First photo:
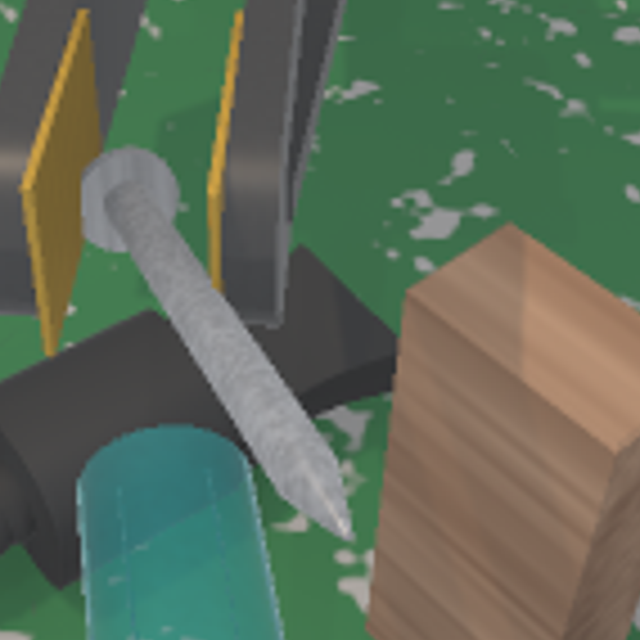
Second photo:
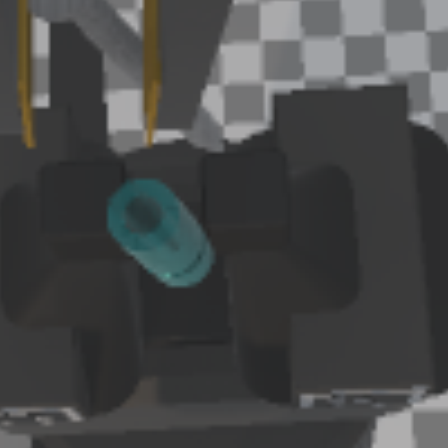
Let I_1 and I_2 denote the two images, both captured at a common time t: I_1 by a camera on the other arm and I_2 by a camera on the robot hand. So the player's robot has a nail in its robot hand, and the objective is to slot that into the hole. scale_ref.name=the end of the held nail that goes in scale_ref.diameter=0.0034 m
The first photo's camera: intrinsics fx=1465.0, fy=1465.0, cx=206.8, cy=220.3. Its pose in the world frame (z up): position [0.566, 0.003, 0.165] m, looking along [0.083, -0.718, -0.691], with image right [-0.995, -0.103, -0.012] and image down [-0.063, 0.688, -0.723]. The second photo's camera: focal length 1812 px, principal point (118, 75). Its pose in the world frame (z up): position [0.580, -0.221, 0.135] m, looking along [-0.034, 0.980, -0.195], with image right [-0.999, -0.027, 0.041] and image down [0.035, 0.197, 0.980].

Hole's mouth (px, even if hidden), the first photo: (164, 487)
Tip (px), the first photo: (348, 537)
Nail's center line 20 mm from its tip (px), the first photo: (210, 328)
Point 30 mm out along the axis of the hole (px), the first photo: (112, 107)
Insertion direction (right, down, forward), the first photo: [0.13, 0.62, -0.78]
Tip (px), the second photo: (221, 151)
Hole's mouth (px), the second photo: (143, 215)
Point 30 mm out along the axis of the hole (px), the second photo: (76, 146)
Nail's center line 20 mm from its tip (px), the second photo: (145, 69)
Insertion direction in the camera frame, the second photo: [0.21, 0.27, 0.94]
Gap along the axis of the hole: 0.9 mm
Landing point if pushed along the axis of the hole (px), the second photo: (223, 153)
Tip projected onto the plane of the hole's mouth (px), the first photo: (352, 552)
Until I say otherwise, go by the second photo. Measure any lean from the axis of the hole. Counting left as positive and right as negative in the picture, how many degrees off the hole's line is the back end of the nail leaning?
12°
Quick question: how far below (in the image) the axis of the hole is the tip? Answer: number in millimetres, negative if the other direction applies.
-6.2
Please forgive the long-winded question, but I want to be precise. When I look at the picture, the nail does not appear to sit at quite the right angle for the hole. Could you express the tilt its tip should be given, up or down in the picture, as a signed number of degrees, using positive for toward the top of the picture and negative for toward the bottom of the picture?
+10°
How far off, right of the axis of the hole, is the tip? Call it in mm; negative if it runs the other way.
8.4
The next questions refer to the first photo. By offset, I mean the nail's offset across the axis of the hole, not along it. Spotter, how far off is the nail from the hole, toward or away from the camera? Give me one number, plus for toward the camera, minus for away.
-7.0 mm
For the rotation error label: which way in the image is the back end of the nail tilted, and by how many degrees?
Left, 13°
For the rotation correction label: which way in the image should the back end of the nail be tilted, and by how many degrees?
Right, 13°
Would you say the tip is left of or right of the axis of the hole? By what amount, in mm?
7.7 mm right
